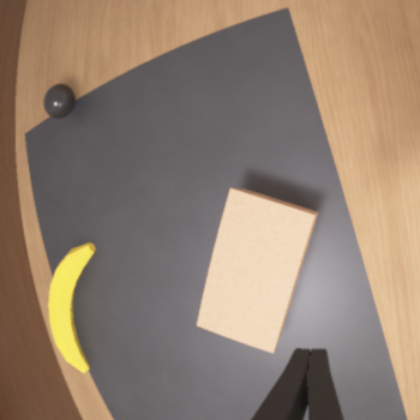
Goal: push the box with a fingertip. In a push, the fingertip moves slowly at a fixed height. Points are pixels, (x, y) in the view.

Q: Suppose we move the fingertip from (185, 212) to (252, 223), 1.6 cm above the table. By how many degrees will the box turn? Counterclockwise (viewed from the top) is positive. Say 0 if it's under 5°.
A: -21
